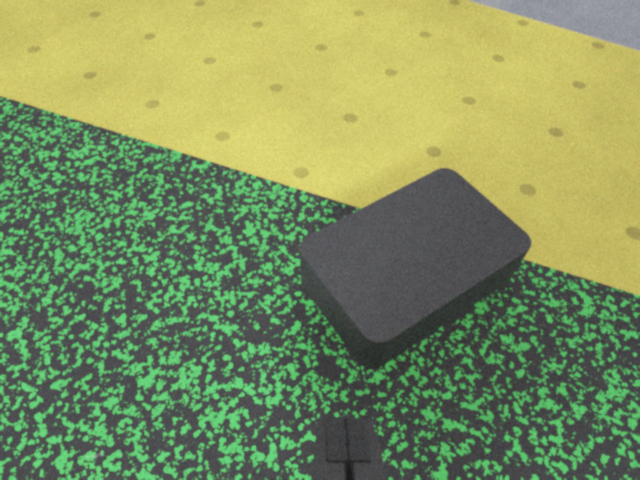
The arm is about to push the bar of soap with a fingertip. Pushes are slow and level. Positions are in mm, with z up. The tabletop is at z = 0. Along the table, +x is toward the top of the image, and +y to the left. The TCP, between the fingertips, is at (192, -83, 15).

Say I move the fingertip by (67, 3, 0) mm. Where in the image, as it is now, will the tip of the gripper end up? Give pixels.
(332, 264)

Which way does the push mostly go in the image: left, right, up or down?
up

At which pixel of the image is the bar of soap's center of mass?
(411, 260)

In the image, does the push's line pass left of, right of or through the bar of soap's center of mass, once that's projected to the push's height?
Left of it

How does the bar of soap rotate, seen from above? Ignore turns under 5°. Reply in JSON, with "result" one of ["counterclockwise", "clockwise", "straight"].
{"result": "clockwise"}
